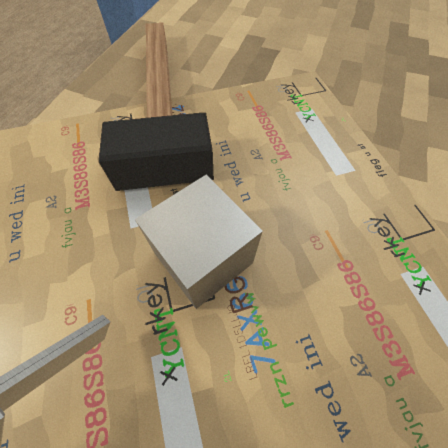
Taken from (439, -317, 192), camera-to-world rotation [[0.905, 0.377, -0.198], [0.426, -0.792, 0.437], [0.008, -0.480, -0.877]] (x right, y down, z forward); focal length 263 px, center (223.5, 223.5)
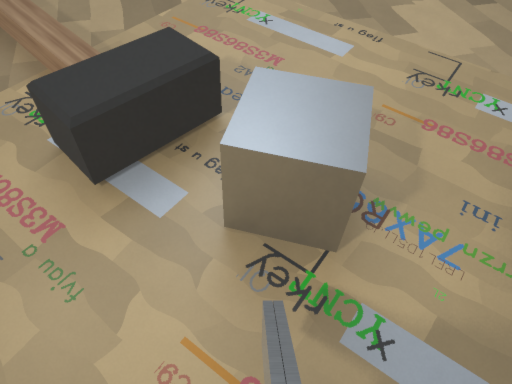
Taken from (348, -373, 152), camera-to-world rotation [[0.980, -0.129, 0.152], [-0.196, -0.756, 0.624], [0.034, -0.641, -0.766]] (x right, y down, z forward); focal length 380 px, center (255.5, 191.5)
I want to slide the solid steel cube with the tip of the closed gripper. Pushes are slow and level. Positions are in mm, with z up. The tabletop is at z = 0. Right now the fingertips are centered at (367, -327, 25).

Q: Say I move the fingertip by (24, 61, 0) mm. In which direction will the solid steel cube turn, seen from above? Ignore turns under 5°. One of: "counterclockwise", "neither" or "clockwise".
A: neither

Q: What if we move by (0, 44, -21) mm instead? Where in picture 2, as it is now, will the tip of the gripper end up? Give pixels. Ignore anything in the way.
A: (247, 246)

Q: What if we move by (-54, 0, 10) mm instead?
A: (97, 341)
